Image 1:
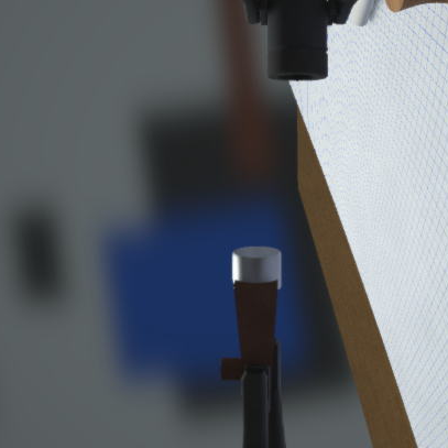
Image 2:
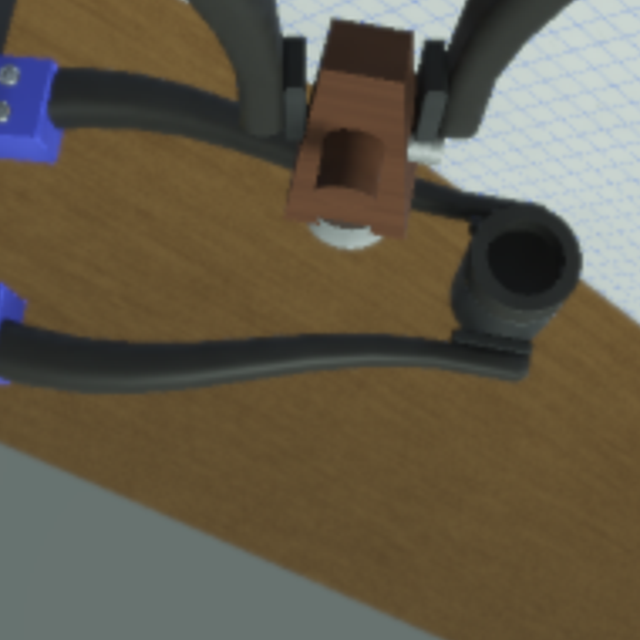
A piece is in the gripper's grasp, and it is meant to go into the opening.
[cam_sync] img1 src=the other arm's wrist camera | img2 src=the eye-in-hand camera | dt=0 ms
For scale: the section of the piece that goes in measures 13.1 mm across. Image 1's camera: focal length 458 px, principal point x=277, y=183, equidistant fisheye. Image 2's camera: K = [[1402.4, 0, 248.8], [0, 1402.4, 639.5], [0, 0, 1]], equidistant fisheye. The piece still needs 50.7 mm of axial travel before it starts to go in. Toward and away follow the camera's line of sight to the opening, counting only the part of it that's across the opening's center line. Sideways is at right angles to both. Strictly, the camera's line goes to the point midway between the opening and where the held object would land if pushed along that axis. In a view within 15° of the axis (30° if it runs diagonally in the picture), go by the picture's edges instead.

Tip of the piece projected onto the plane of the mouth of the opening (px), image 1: x=256, y=61
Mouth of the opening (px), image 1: x=297, y=77
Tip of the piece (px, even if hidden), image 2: x=349, y=203
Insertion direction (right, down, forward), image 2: [0.03, -0.01, 1.00]
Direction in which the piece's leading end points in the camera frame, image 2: [0.03, -0.01, 1.00]
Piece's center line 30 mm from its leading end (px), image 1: x=257, y=351
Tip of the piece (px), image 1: x=256, y=251

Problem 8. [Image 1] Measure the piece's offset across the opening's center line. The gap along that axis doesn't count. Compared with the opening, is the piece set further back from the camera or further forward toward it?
Further forward

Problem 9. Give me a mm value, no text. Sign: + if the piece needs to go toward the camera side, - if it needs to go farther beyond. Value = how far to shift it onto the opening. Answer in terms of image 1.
-30.8

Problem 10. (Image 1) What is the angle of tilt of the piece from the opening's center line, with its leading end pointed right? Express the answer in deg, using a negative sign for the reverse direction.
0
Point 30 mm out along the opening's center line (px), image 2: x=557, y=207
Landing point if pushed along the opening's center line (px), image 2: x=338, y=291
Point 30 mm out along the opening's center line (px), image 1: x=297, y=167
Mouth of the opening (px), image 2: x=526, y=257
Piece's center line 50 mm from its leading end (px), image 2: x=366, y=60

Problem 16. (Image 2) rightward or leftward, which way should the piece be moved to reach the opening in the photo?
rightward

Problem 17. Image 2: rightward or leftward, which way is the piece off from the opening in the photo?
leftward
